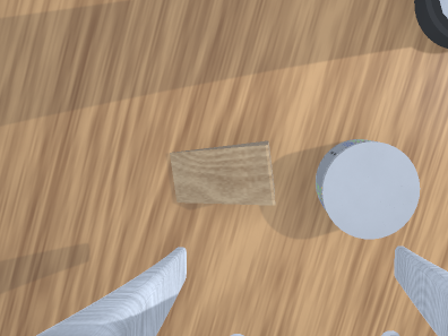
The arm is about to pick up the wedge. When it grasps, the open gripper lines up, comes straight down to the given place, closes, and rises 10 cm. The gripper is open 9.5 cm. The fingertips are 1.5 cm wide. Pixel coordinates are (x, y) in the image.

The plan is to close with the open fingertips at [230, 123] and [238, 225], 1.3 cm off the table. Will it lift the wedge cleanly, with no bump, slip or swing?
Yes.
